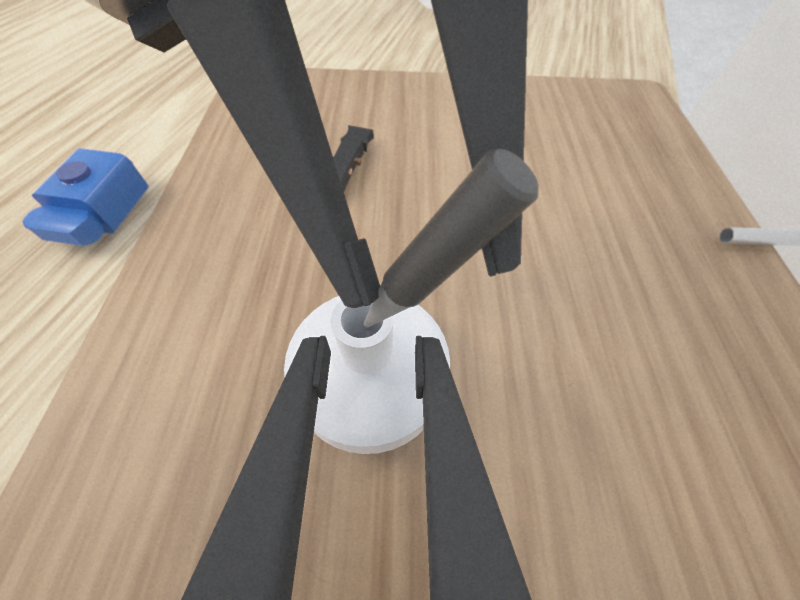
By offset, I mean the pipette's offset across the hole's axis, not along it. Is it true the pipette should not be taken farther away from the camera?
No

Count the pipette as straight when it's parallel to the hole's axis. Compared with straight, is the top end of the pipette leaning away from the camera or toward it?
Toward

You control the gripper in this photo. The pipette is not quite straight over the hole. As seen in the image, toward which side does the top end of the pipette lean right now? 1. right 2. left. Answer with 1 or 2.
1

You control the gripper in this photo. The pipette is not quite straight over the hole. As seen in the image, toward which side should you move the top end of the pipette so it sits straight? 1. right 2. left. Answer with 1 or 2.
2

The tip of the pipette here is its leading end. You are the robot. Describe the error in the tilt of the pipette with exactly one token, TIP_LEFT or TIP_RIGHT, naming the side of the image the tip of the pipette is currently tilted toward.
TIP_LEFT

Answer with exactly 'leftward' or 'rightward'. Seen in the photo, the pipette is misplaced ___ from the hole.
rightward
